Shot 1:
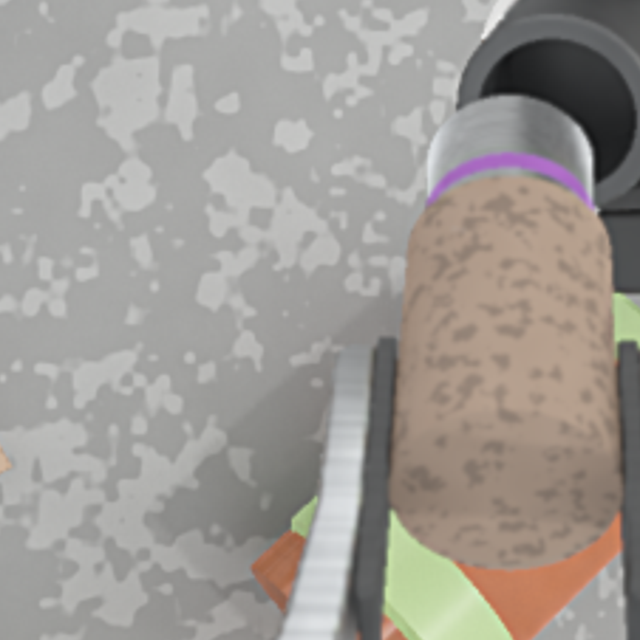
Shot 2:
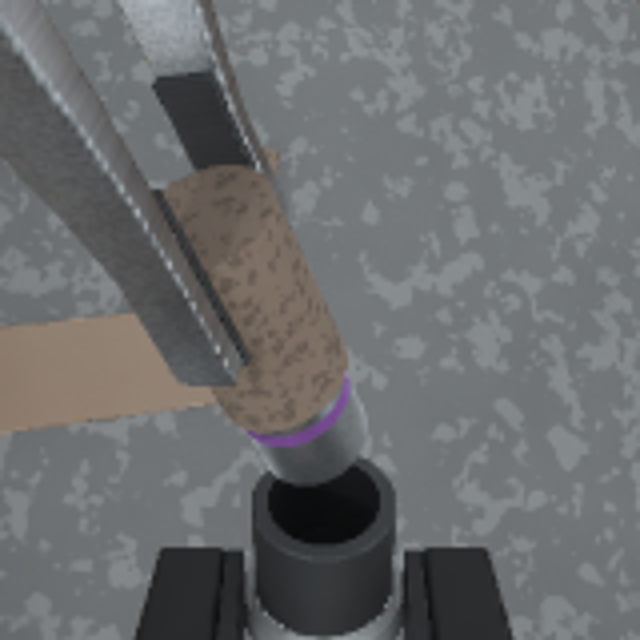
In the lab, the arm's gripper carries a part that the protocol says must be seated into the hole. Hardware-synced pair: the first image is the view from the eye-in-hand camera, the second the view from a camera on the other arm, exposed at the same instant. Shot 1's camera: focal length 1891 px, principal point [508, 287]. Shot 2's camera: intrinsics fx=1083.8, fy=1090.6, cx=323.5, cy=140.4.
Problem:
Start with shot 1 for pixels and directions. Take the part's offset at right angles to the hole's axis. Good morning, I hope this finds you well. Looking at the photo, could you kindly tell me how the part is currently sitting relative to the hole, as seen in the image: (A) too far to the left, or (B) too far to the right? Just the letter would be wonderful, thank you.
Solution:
A
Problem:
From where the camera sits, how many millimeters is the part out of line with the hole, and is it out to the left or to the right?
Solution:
3 mm, to the left
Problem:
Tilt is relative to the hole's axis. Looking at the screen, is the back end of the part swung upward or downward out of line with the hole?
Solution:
downward
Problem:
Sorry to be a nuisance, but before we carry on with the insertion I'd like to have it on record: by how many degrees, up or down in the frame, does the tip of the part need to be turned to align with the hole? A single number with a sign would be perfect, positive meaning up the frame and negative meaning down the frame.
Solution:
-15.7°
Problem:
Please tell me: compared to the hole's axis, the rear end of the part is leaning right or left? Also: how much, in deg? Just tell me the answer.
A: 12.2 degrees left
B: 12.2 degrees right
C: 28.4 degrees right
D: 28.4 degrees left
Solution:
B
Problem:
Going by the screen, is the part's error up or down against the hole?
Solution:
The error is down on the screen.
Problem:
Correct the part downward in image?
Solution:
No
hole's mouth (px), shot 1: [556, 116]
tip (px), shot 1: [509, 159]
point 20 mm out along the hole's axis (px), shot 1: [508, 192]
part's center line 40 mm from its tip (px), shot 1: [506, 474]
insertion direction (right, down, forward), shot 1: [0.23, -0.41, 0.88]
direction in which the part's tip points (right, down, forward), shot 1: [0.01, -0.65, 0.76]
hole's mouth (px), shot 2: [324, 499]
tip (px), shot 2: [316, 438]
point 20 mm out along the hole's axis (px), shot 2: [324, 386]
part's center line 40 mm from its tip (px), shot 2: [207, 230]
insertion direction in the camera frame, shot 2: [0.00, 0.88, 0.48]
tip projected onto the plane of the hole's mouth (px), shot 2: [316, 483]
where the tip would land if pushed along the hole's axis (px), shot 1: [529, 129]
